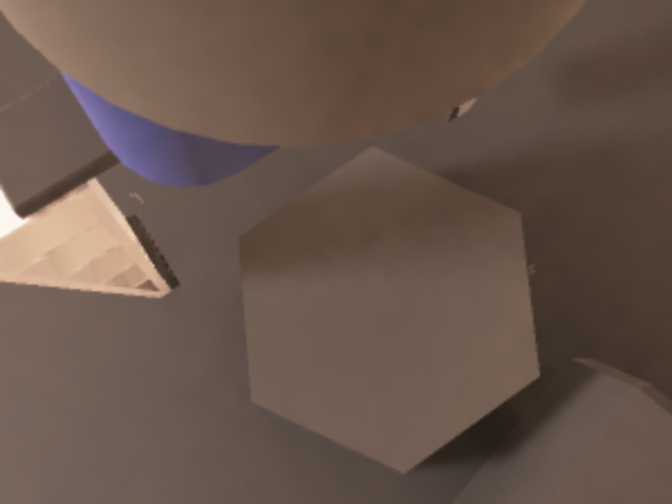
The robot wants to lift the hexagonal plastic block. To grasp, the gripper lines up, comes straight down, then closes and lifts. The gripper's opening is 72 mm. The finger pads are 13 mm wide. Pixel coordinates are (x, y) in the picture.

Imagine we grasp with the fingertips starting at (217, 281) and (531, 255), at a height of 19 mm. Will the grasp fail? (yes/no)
no
